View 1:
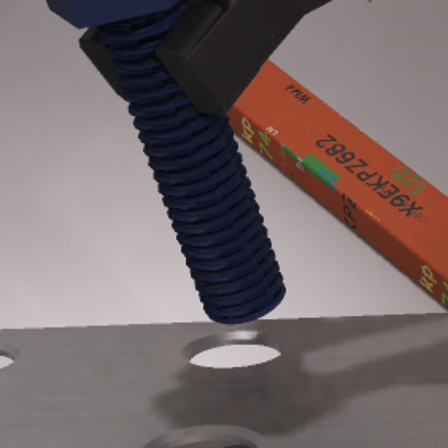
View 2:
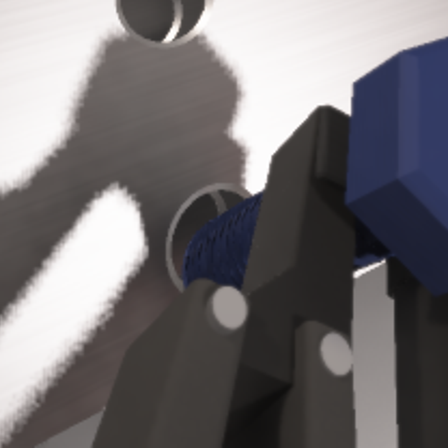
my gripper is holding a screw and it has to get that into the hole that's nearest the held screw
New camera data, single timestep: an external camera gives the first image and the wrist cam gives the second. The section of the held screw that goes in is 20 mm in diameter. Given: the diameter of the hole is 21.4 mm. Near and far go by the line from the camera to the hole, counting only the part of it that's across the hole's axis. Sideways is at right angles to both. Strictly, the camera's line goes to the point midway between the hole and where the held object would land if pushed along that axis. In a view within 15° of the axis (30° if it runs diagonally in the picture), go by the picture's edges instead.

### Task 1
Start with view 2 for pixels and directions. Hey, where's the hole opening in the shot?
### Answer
[218, 241]
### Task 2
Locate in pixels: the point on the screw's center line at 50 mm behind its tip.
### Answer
[343, 208]
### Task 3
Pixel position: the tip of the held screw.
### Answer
[222, 269]
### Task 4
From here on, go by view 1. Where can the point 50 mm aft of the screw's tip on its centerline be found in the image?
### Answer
[177, 108]
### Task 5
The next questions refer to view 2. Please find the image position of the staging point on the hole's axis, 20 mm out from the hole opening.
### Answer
[248, 251]
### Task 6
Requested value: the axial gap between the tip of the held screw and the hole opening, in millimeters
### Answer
10.3 mm
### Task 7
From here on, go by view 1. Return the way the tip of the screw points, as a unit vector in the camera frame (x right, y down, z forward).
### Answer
[0.21, 0.79, 0.58]
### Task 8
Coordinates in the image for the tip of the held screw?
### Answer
[246, 301]
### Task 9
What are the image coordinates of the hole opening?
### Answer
[234, 348]
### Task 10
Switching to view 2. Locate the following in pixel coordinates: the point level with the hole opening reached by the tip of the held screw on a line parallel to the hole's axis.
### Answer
[208, 263]
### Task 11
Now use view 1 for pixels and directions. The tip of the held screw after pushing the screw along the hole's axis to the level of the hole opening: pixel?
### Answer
[250, 343]
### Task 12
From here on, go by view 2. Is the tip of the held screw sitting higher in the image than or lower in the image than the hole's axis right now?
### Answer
lower
